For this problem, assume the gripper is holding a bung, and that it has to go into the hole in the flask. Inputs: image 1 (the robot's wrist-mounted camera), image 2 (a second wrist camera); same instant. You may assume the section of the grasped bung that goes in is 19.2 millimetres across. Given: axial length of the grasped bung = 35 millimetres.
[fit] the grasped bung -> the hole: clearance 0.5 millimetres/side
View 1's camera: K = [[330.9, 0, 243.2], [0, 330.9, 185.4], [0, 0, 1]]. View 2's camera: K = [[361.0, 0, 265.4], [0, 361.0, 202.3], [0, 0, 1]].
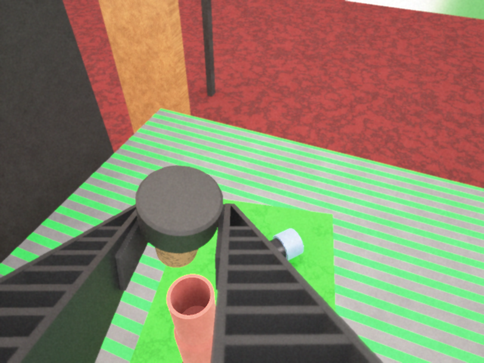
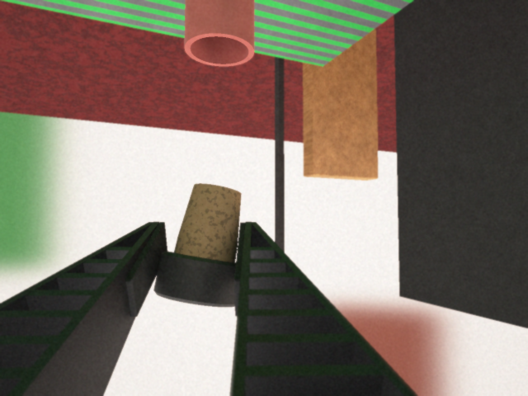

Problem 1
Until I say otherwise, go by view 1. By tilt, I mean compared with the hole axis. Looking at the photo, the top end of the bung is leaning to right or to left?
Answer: right
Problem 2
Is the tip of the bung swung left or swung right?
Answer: It's swung left.
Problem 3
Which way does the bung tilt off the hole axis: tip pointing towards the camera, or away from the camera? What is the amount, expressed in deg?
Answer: 8° away
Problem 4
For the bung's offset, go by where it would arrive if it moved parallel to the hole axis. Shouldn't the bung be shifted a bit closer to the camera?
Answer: No
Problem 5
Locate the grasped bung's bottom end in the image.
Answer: (177, 248)
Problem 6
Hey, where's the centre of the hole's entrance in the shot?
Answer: (190, 295)
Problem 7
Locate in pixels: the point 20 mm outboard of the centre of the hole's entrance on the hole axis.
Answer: (186, 275)
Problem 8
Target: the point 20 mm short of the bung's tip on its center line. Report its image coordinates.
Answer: (178, 222)
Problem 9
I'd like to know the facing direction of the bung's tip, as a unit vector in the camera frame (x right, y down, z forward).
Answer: [-0.19, 0.61, 0.77]
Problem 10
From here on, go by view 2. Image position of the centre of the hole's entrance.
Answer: (219, 51)
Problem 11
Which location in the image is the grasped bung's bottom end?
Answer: (217, 189)
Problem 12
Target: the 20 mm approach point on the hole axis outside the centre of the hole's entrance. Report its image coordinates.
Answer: (219, 107)
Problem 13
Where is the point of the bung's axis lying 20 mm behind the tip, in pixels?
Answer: (206, 250)
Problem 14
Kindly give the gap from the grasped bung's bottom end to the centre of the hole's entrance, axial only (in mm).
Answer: 48.7
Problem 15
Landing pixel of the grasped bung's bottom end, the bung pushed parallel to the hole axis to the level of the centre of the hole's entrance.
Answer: (219, 45)
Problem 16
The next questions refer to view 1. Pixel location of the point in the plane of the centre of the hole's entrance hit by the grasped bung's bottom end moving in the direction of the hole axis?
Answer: (189, 303)
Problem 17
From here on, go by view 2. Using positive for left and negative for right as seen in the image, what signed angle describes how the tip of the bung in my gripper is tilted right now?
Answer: -10°
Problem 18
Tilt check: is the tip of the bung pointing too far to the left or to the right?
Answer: right
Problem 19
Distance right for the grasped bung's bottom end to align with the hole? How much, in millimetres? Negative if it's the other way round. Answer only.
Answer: 0.2
